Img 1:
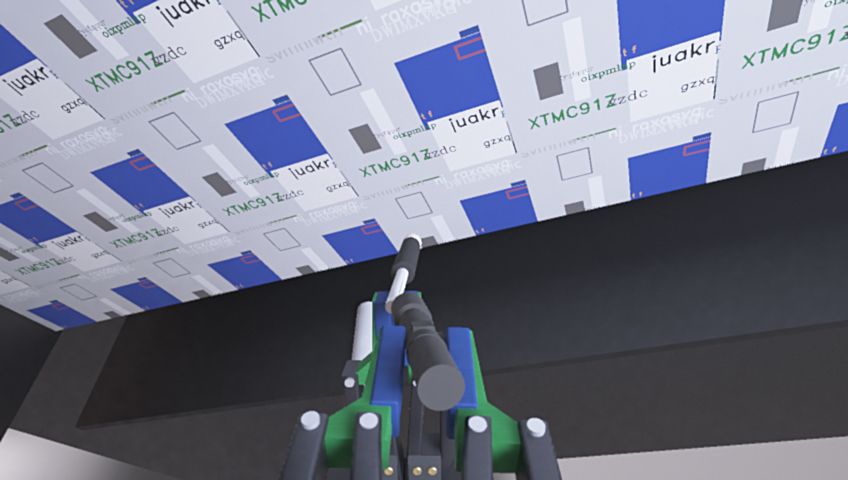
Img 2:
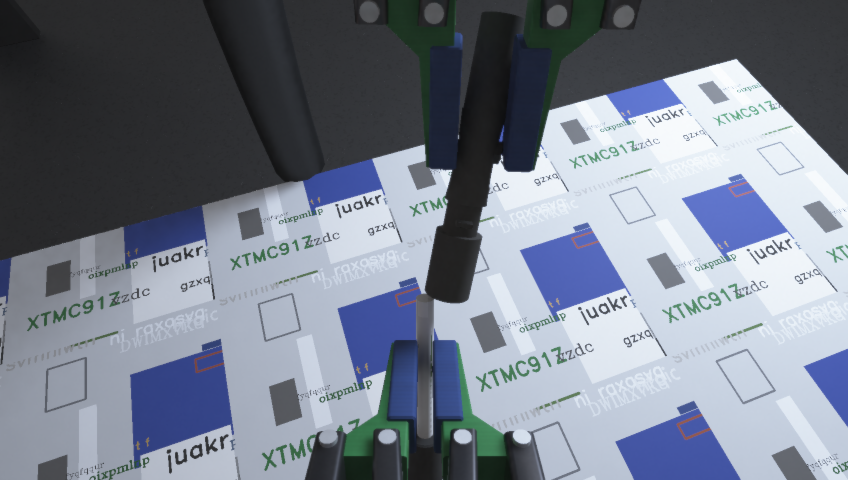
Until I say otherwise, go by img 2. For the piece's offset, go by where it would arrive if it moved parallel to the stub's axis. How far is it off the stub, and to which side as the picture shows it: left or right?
7.1 mm to the right
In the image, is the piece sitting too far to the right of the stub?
Yes
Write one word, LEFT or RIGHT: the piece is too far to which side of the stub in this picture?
RIGHT
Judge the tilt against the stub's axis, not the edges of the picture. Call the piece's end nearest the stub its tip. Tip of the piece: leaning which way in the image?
Left
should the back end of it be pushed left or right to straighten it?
left
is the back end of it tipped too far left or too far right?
right
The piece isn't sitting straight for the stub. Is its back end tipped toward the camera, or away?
Away
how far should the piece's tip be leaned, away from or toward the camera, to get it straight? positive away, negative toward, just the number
+5.0°
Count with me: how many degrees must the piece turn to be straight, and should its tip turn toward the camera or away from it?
5.0 degrees, away from the camera.
